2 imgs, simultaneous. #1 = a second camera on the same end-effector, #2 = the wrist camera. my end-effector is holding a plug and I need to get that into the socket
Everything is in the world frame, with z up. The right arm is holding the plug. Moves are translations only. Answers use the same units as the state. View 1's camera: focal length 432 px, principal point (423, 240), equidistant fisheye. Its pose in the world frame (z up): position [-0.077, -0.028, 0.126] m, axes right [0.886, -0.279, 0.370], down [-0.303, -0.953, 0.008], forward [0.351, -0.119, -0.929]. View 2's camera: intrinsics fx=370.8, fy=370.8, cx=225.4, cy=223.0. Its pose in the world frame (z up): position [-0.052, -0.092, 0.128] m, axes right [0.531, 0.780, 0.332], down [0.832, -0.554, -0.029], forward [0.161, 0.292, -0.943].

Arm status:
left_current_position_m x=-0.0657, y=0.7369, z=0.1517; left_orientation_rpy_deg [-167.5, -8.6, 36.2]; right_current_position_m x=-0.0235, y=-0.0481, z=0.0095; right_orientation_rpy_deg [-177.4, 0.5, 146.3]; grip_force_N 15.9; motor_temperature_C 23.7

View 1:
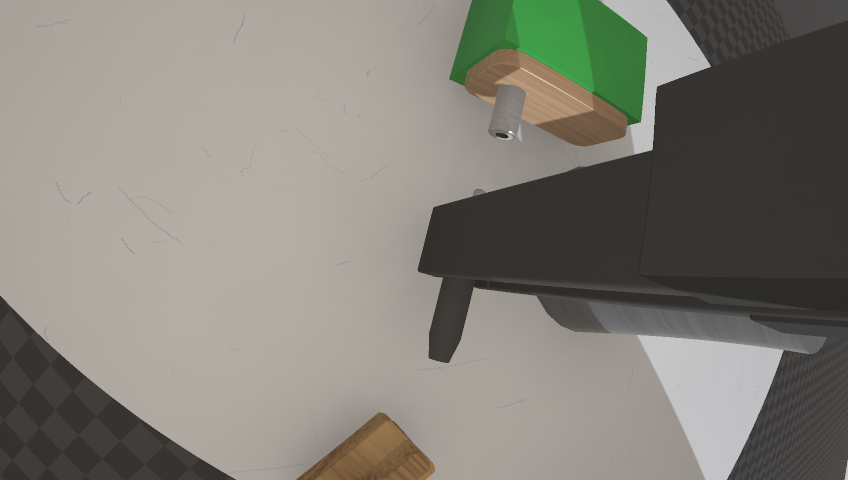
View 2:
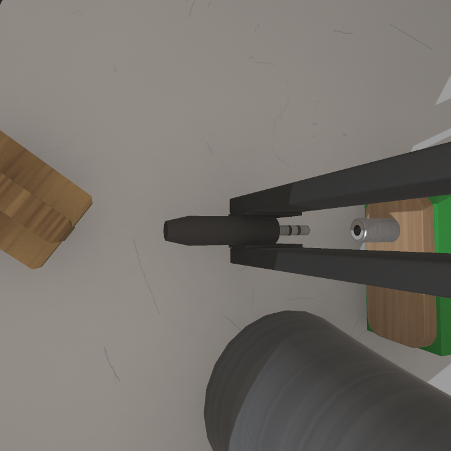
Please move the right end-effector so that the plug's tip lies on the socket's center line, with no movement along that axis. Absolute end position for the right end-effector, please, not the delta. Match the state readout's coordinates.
x=-0.0233, y=-0.0482, z=0.0145

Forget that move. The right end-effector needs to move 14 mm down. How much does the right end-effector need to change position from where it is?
x=0.0000, y=0.0000, z=-0.0140
